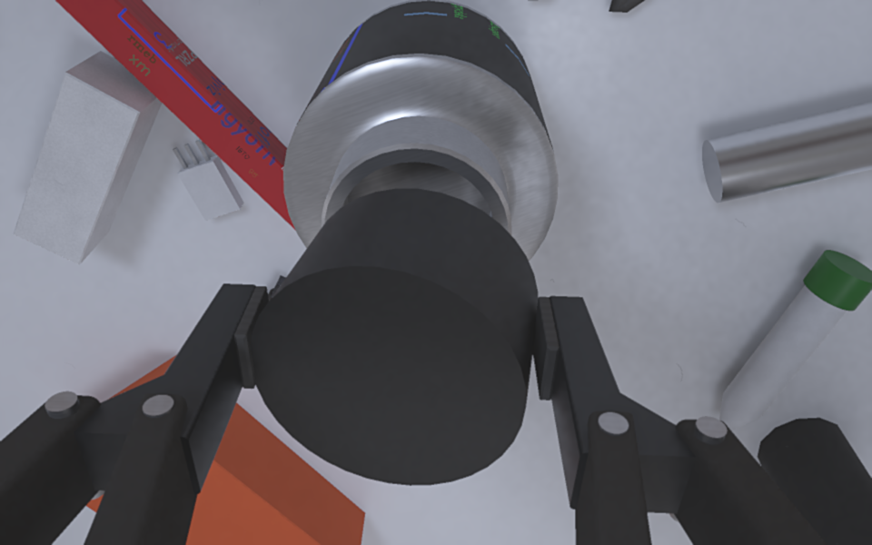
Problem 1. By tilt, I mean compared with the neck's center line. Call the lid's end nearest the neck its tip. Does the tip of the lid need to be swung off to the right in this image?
No.
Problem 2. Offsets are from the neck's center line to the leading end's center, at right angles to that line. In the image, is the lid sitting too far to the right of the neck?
Yes
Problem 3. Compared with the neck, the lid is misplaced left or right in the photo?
Right
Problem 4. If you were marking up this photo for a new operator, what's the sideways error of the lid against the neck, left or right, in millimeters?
Right, 2.2 mm
